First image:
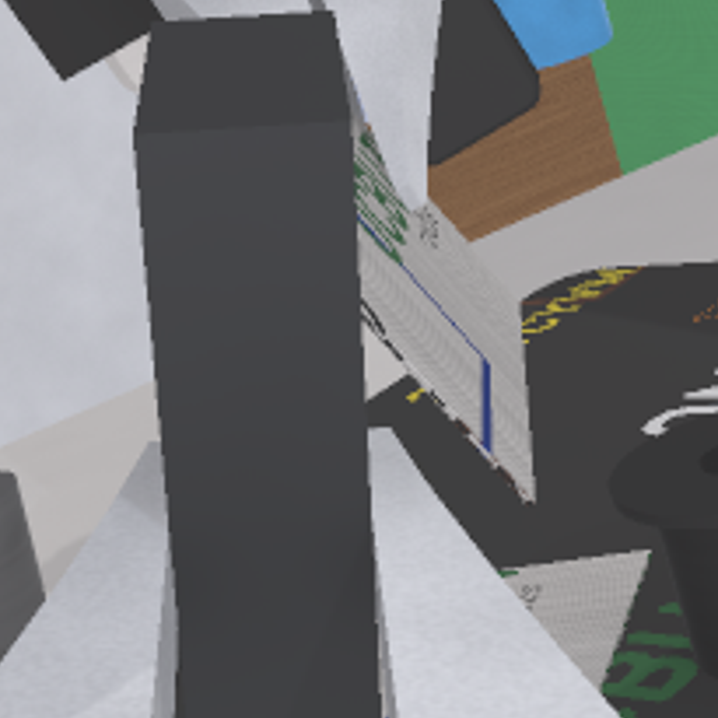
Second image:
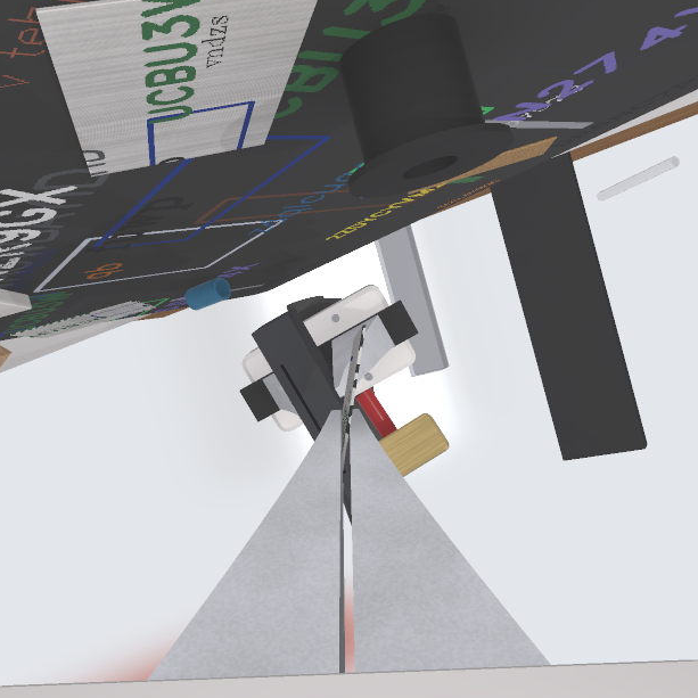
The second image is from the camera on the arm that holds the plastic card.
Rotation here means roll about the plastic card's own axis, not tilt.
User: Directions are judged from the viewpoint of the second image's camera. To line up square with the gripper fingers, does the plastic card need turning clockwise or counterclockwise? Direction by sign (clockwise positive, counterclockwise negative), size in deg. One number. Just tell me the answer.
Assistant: -11.9
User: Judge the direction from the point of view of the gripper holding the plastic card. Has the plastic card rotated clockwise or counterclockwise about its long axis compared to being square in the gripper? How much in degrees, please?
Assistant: 11.9° clockwise
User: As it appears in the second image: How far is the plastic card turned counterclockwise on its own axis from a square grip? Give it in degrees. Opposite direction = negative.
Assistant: -11.9
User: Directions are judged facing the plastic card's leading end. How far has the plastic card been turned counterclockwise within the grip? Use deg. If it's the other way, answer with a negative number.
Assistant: 11.9
